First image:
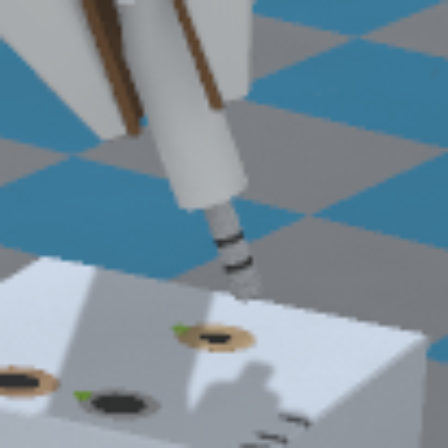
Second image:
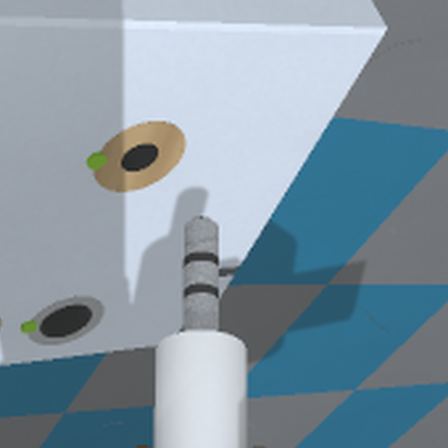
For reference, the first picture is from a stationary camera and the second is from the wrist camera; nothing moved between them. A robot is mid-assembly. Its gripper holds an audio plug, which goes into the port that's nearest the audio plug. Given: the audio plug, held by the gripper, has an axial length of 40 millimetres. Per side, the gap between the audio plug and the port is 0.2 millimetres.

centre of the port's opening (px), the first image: (215, 338)
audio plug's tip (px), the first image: (250, 297)
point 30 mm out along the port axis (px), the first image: (230, 100)
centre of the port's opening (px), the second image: (139, 157)
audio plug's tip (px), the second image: (201, 223)
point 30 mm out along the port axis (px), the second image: (257, 415)
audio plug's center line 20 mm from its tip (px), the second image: (200, 408)
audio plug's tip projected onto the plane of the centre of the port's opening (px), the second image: (176, 170)
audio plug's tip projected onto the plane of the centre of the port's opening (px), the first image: (246, 350)
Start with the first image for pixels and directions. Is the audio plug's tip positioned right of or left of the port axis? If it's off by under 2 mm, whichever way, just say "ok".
right
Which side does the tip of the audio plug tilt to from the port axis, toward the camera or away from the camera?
away
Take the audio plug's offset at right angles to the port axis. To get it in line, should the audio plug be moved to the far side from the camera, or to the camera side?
To the far side from the camera, 3.8 mm.
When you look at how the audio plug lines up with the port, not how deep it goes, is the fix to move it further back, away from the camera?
Yes
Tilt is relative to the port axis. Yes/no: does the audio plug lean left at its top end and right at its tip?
yes
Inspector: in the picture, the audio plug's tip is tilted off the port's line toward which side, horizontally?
Right
